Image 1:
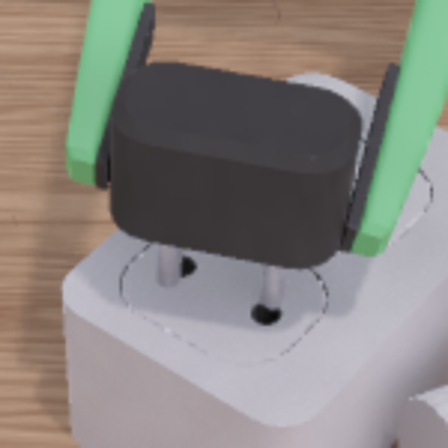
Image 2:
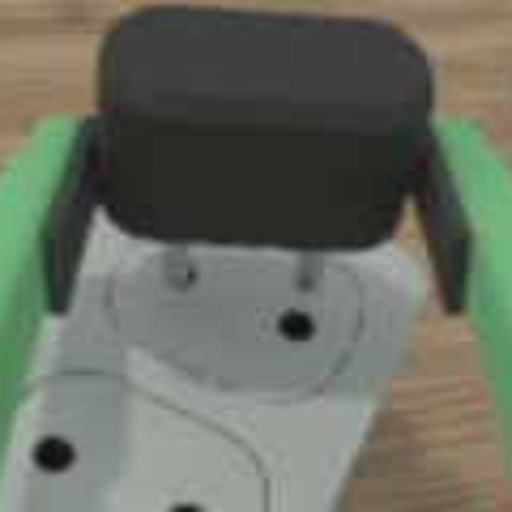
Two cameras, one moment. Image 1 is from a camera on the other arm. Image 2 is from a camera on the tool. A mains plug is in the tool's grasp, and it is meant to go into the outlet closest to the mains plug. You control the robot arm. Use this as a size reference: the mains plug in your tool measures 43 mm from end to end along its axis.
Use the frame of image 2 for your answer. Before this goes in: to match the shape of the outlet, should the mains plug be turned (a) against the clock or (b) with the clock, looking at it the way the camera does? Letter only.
b

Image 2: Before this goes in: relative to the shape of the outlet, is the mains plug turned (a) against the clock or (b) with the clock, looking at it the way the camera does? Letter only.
a

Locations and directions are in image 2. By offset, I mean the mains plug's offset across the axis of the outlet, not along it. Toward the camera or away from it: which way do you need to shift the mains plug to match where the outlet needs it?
Toward

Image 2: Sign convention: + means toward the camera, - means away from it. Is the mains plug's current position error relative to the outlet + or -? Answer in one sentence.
The error is -.

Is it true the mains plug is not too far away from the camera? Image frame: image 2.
No

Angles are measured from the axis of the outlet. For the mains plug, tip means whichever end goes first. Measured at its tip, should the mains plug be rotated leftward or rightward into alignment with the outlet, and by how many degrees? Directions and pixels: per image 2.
Leftward, 2°
